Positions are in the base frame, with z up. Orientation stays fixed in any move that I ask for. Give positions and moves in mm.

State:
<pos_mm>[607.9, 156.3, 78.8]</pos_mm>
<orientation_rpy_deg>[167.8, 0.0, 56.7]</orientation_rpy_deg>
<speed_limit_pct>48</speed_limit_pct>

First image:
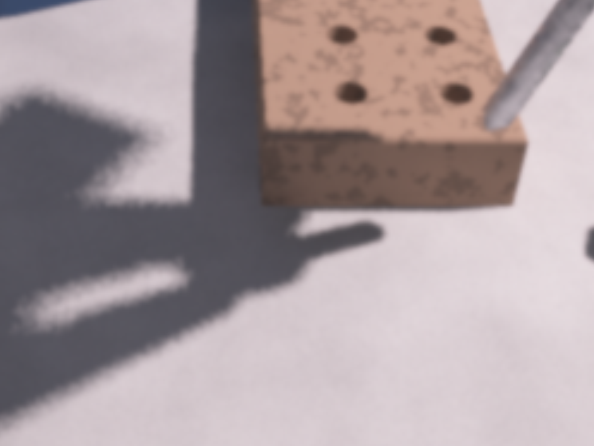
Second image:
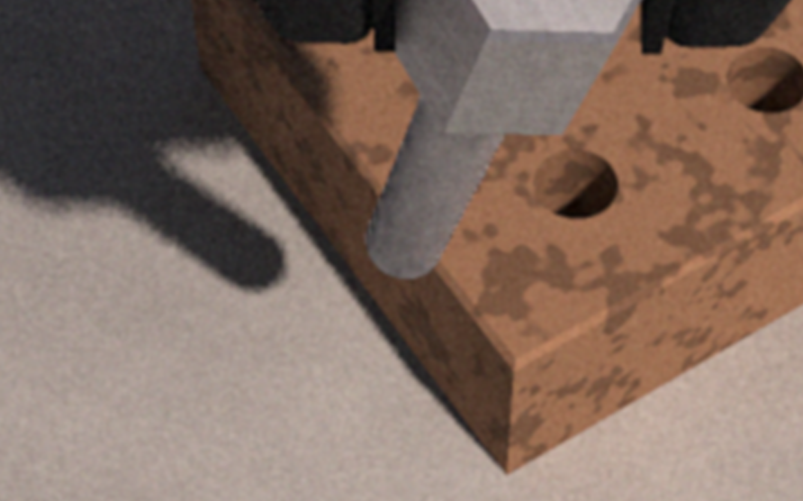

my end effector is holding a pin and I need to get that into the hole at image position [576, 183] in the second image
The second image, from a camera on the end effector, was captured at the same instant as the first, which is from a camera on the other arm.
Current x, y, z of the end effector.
[607.9, 156.3, 78.8]
